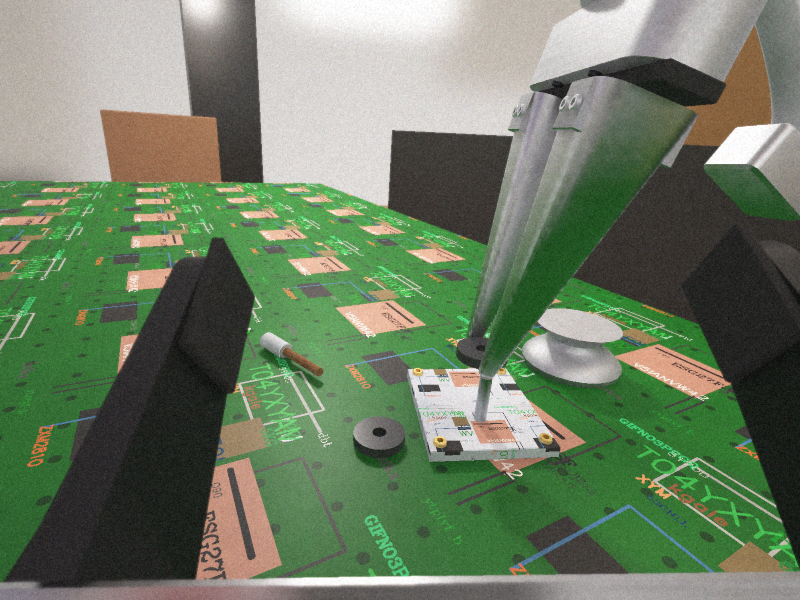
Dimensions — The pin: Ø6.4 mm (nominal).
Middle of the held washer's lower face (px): (481, 357)
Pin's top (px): (486, 376)
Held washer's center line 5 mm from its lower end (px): (482, 348)
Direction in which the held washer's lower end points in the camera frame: [-0.06, 0.93, 0.35]
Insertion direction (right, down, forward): [-0.06, 0.93, 0.35]
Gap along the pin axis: 9.8 mm
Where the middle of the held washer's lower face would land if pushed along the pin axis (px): (479, 374)
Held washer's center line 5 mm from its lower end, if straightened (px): (482, 348)
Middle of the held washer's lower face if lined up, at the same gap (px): (489, 359)
